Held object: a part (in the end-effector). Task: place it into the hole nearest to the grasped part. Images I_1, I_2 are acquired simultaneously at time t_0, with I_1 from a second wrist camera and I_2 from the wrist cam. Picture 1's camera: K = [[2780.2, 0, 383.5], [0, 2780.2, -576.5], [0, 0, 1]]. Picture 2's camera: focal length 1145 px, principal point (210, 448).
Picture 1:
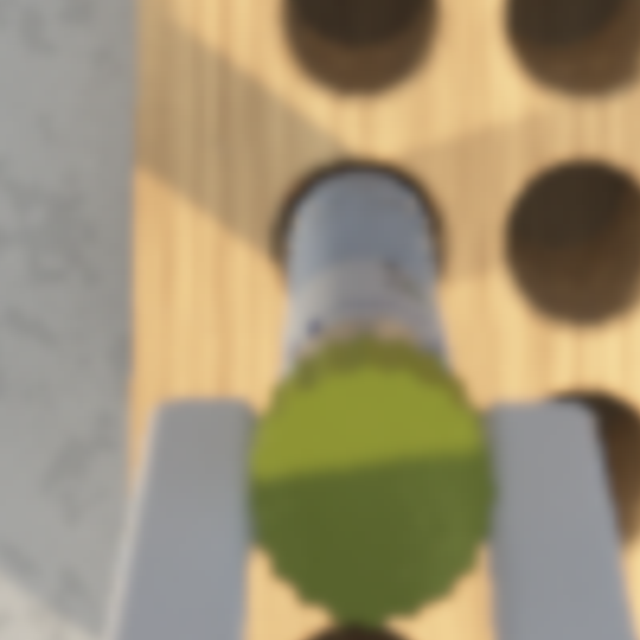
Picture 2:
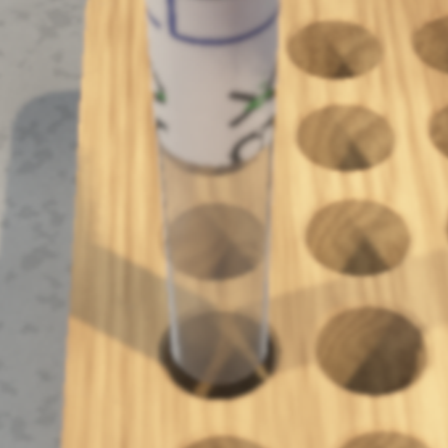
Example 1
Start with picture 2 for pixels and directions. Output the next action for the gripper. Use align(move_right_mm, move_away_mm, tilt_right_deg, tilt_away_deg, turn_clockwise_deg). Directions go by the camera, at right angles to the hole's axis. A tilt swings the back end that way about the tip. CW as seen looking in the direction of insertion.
align(0.0, -0.1, 0, 0, 0)

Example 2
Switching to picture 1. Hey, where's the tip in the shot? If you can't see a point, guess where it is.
(360, 241)

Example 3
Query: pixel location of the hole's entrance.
(360, 242)

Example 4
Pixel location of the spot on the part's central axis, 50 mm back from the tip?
(368, 417)

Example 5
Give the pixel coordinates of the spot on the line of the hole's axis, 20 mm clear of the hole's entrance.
(361, 302)

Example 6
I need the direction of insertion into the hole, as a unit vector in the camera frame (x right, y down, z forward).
[-0.02, 0.09, 1.00]

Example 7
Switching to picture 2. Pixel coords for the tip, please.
(219, 349)

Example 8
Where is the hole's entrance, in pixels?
(219, 351)

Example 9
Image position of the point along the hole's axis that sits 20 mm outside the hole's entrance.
(216, 224)

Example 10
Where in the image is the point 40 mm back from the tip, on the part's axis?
(213, 47)

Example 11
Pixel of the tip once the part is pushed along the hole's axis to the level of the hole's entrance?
(219, 350)

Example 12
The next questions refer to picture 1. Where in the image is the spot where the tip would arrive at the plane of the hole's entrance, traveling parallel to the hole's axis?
(360, 240)
